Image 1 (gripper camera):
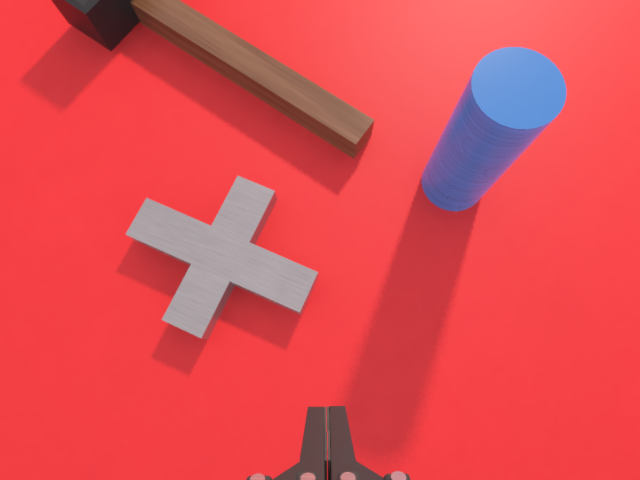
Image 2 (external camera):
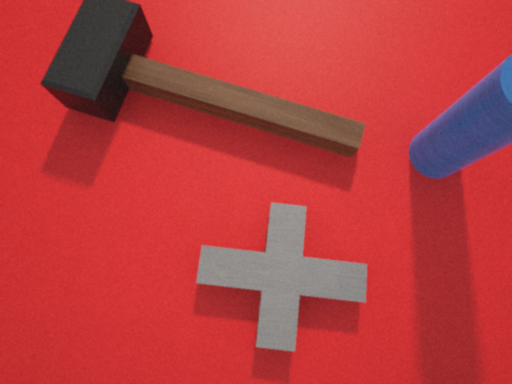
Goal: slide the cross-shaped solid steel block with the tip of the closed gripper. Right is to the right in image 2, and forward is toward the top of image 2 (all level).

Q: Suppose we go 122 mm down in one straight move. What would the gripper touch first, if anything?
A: The table
